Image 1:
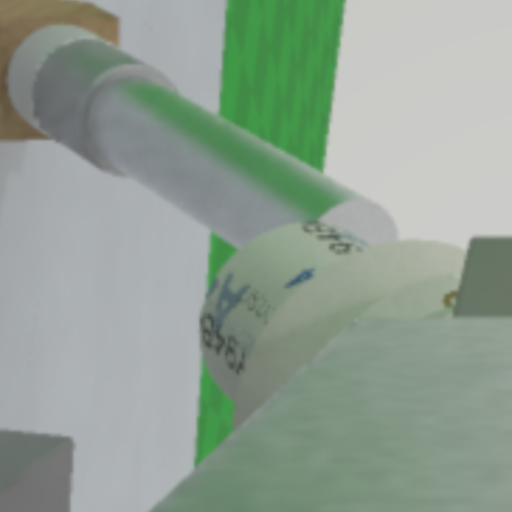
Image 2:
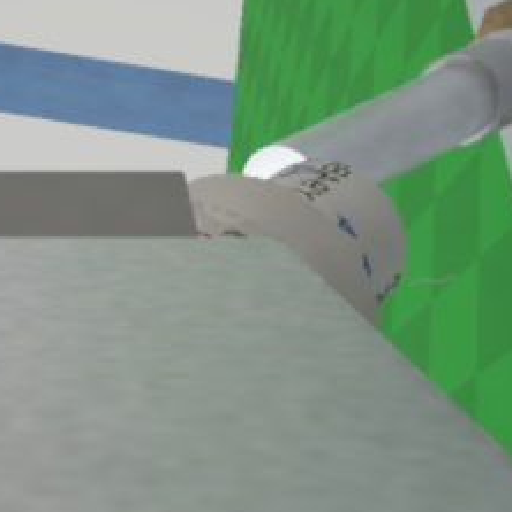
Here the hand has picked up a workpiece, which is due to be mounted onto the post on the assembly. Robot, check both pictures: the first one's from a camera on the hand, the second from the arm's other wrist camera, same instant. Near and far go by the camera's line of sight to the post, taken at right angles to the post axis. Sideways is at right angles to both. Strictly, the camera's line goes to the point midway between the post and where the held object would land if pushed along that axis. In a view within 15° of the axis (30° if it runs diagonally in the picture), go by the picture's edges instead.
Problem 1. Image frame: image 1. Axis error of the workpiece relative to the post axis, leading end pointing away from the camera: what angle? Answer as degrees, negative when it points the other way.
5
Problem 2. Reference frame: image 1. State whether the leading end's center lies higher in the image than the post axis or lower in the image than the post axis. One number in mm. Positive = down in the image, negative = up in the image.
10.0
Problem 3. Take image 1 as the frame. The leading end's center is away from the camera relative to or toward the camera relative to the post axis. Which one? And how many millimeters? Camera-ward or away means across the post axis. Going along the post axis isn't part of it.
9.9 mm toward
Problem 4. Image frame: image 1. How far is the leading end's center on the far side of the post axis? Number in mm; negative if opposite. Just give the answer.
-9.9
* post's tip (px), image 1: (351, 254)
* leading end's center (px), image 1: (296, 318)
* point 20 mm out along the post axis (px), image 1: (446, 312)
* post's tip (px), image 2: (281, 191)
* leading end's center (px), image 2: (326, 238)
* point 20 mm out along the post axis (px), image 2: (204, 231)
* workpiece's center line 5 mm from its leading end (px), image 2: (310, 251)
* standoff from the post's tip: 10.2 mm
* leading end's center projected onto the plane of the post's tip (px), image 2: (362, 217)
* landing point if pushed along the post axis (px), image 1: (251, 287)
